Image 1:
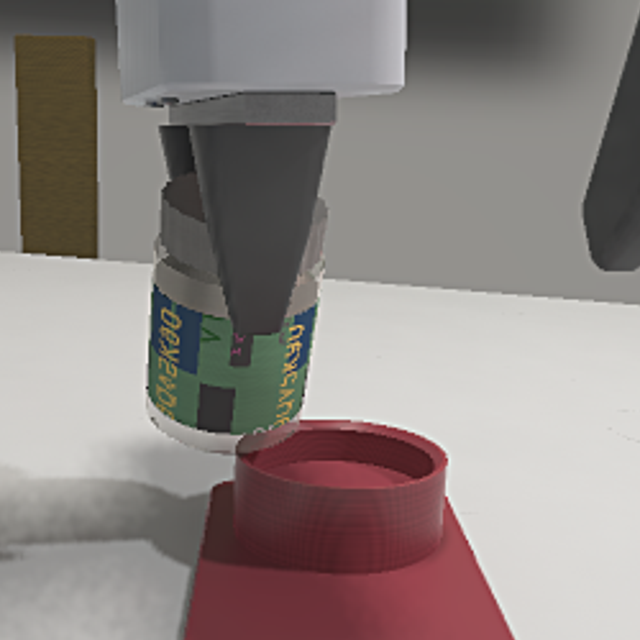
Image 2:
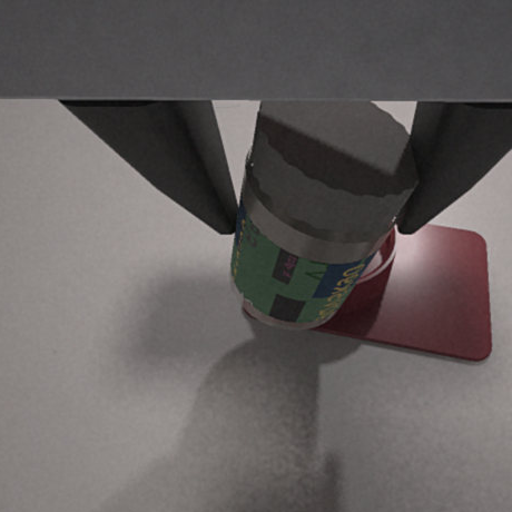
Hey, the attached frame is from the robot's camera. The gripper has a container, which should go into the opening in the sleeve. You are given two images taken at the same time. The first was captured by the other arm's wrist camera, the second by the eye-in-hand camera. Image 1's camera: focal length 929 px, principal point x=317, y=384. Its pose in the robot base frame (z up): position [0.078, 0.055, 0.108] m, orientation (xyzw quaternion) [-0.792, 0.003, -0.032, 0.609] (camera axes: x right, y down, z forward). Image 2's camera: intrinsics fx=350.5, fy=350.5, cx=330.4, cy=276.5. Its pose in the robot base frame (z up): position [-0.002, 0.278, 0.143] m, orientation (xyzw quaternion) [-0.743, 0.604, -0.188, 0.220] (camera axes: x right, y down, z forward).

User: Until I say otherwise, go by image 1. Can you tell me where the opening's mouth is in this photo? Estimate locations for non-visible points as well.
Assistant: x=341, y=450
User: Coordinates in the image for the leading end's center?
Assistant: x=223, y=412
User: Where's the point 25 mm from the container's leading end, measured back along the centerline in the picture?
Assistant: x=231, y=335
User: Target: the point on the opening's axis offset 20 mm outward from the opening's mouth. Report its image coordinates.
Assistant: x=345, y=380
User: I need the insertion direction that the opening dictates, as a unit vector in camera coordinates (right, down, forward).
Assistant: [-0.05, 0.97, 0.26]
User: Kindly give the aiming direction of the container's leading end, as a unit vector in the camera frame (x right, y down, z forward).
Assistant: [-0.14, 0.85, 0.51]
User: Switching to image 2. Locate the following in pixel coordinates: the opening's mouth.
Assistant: x=333, y=231
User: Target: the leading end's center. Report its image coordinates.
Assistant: x=288, y=279
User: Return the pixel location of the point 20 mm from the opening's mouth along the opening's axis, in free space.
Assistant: x=333, y=197
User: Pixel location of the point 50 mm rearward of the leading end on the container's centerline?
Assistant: x=328, y=178
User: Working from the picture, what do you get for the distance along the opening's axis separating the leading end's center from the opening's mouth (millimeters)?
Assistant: 7 mm
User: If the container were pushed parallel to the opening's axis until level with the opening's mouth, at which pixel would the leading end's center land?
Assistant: x=290, y=289
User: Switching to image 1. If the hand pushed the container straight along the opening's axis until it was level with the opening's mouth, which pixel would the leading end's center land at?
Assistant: x=223, y=435
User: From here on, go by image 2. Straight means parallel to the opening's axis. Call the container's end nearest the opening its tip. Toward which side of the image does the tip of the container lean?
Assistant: Left
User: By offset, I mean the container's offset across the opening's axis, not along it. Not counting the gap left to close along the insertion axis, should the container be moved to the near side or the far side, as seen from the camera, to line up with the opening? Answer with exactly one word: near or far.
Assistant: far
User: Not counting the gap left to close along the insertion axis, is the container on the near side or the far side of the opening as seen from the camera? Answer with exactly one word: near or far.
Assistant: near
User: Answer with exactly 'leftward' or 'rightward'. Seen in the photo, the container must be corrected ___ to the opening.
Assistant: rightward
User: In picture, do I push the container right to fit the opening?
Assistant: Yes
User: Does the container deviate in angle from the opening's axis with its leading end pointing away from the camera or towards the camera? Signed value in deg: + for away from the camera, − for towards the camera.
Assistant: 0
